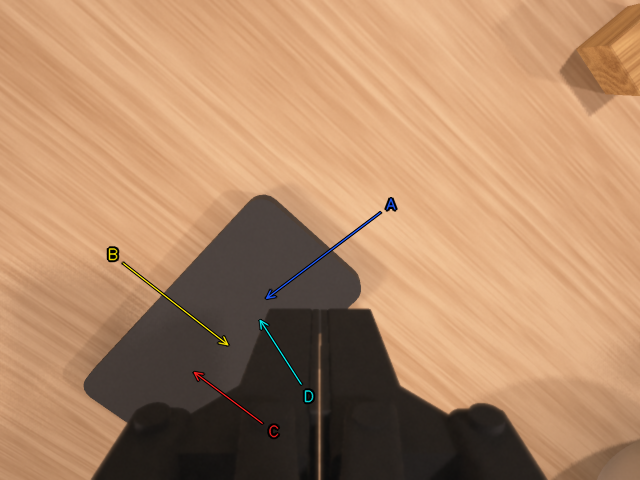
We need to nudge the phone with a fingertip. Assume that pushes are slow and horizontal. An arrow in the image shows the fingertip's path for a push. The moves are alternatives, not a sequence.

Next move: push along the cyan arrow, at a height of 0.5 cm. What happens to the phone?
It slides, and turns counterclockwise by about 25° (seen from above).

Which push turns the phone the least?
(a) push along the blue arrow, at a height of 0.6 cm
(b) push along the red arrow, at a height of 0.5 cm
(a)
